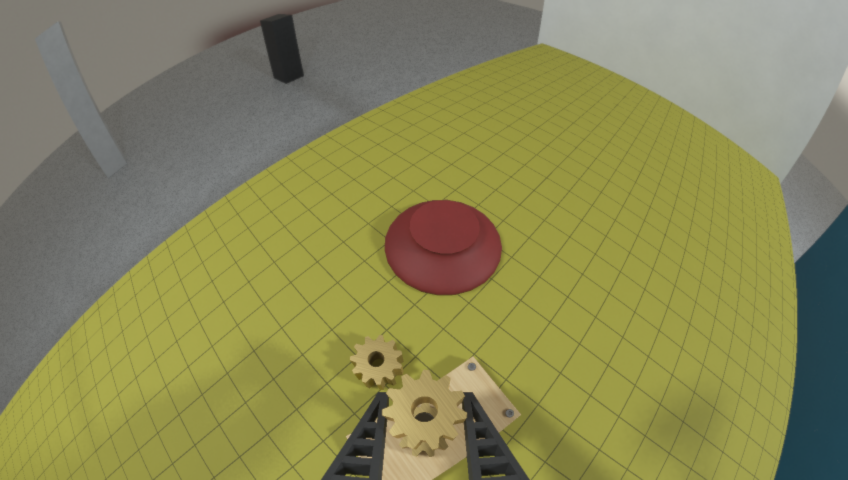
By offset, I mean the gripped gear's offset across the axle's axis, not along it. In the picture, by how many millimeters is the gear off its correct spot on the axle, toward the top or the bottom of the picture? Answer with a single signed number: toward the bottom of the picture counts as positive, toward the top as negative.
-3.1 mm
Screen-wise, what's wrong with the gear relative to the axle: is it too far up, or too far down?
It's too far up on the screen.
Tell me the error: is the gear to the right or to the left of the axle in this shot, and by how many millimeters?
To the right, 0.8 millimeters
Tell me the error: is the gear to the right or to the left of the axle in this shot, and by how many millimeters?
To the right, 0.8 millimeters
